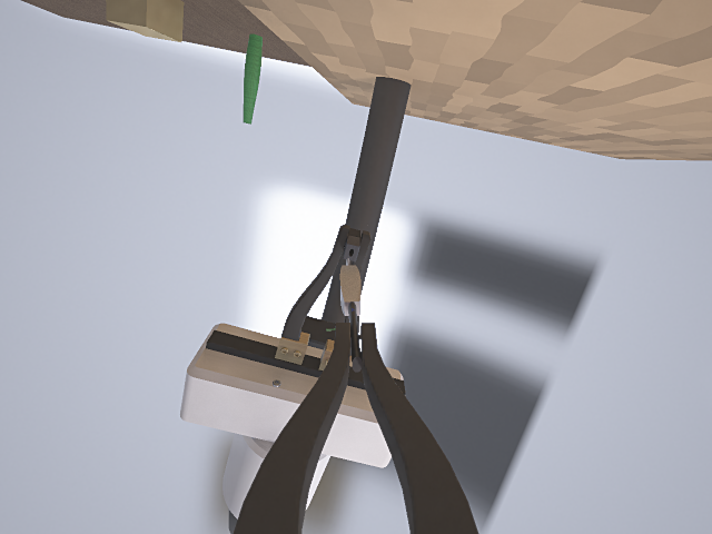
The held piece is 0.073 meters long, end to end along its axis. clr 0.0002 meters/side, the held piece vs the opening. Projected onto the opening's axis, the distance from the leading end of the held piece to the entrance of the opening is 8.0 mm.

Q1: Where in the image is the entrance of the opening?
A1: (351, 252)
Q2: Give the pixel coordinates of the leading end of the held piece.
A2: (348, 261)
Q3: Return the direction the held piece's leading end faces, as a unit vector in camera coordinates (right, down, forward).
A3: [-0.06, -0.46, 0.89]
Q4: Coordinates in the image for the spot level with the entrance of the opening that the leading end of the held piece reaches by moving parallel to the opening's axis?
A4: (348, 254)
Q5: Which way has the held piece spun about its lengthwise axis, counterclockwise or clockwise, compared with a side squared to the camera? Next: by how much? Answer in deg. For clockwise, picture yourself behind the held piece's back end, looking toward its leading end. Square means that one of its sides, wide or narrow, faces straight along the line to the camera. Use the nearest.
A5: Can't tell exactly from this view: probably between 24 degrees clockwise and 13 degrees counterclockwise. I'd look again from closer, or from another side.
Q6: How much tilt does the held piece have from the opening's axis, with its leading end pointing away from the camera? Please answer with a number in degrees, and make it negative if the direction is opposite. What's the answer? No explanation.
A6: -1
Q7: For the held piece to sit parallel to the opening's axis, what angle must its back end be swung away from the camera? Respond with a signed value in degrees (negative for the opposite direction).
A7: -1
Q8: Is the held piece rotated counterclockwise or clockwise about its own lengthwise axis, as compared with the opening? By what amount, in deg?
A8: Hard to tell from this view: probably between 13 degrees clockwise and 24 degrees counterclockwise. A closer look or another angle would help.
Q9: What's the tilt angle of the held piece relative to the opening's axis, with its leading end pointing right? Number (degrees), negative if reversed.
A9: -5
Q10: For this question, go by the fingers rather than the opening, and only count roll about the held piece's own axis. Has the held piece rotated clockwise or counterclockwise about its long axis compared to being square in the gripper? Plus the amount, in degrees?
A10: Unclear from this view: somewhere between 19 degrees clockwise and 19 degrees counterclockwise. A closer look or another angle would help.
